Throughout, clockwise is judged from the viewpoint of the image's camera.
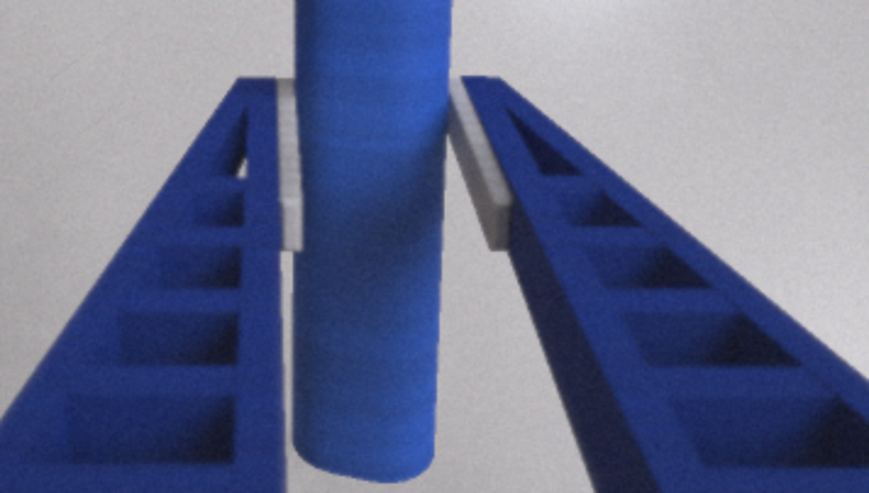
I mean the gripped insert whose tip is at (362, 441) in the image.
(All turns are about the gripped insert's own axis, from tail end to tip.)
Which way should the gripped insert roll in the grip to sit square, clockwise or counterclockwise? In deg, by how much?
Counterclockwise, 16°
